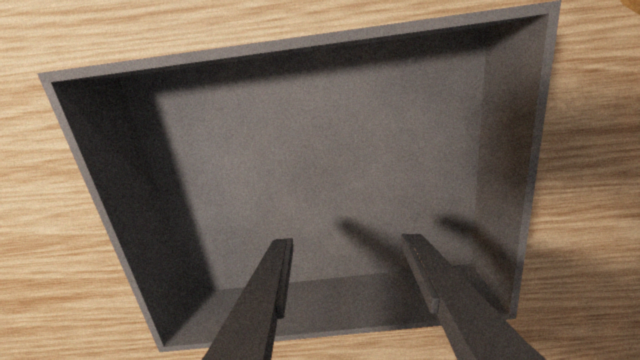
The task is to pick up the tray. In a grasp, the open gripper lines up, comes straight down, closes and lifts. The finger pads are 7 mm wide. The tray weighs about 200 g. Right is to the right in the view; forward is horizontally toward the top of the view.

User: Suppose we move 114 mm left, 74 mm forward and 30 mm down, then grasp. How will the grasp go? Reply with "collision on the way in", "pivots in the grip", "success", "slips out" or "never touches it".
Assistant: collision on the way in

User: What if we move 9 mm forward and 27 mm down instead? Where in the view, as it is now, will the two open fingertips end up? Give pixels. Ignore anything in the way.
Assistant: (296, 202) and (389, 198)

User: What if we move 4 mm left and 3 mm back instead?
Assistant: (285, 249) and (391, 245)
